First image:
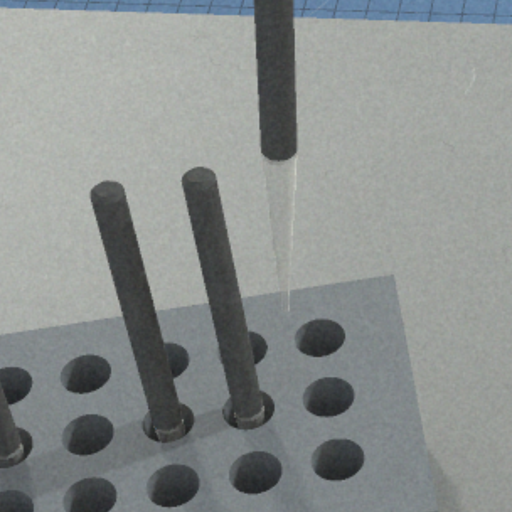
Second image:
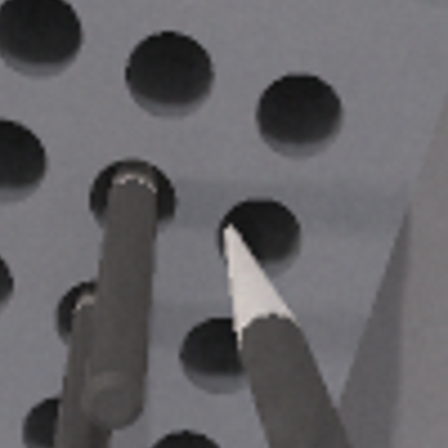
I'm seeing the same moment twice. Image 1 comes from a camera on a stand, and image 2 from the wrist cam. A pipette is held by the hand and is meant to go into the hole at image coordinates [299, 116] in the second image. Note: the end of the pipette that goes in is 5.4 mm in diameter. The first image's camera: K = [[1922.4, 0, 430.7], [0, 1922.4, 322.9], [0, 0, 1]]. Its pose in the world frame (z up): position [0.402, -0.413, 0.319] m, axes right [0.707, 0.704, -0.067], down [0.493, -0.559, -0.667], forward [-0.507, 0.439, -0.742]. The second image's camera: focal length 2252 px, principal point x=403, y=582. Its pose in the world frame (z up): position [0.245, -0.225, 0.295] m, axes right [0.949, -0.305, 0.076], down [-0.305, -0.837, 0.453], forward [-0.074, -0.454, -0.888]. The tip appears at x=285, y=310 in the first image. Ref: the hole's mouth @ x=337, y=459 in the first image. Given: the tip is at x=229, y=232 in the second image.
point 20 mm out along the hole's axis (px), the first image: x=325, y=386
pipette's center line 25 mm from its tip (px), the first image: x=281, y=207
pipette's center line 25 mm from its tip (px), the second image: x=256, y=303
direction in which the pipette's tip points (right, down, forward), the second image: [-0.16, -0.39, 0.91]
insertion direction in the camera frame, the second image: [-0.08, -0.45, 0.89]
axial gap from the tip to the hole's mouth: 32.8 mm
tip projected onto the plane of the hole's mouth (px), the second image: x=227, y=137
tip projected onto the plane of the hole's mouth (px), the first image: x=307, y=434

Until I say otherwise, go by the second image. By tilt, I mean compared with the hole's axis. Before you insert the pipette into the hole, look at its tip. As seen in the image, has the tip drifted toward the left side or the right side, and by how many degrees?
The left side, 5 degrees

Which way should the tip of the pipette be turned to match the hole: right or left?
Right

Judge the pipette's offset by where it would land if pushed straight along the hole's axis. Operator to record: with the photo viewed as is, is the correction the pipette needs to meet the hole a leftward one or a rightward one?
Rightward

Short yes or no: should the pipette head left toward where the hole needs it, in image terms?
No

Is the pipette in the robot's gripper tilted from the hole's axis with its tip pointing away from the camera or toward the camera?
away

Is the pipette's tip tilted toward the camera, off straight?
No.

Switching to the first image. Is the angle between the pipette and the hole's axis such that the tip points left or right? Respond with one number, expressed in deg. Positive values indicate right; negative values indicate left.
-5
